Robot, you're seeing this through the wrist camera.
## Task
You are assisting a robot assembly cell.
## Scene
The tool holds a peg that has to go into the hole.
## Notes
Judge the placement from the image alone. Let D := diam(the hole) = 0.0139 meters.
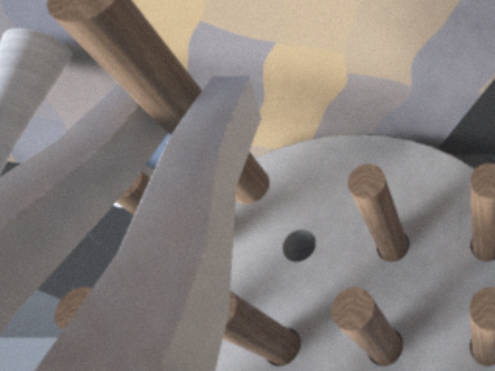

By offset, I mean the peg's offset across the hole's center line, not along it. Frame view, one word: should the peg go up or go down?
up
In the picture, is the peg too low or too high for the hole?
It's too low in the picture.
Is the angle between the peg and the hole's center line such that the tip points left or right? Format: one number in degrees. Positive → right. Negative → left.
0
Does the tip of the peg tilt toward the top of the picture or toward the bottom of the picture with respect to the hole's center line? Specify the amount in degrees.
up, 1 degree
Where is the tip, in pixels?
(250, 185)
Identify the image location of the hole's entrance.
(299, 245)
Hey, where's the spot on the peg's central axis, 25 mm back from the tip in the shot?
(218, 149)
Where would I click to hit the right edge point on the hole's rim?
(315, 245)
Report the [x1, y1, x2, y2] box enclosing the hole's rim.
[282, 229, 316, 261]
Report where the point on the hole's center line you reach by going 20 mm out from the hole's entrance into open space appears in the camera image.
(285, 229)
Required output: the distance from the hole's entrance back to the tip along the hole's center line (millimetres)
70 mm
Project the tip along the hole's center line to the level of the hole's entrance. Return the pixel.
(308, 254)
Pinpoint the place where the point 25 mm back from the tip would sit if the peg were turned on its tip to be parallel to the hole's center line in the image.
(218, 148)
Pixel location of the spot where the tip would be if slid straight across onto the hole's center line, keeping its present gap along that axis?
(238, 174)
